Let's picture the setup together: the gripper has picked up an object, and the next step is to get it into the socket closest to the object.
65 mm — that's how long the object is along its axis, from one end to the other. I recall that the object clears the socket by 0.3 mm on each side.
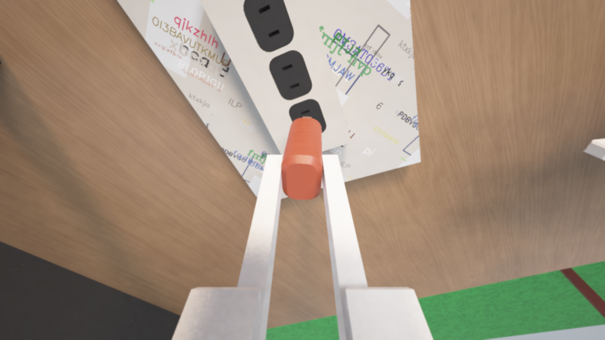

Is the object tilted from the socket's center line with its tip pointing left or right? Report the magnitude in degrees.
Right, 2.1°
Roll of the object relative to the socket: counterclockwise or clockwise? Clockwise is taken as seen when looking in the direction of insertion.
Clockwise
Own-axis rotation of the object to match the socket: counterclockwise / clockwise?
Counterclockwise
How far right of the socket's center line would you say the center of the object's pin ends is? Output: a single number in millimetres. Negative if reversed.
-0.7
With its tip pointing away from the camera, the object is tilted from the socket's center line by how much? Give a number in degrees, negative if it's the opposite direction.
+0.8
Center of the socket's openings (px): [307, 119]
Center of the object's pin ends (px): [307, 125]
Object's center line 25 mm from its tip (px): [305, 142]
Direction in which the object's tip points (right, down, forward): [0.06, -0.60, 0.80]
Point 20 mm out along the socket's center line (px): [307, 132]
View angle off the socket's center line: 24.3°
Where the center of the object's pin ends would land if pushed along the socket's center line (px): [307, 120]
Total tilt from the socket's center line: 2.3°
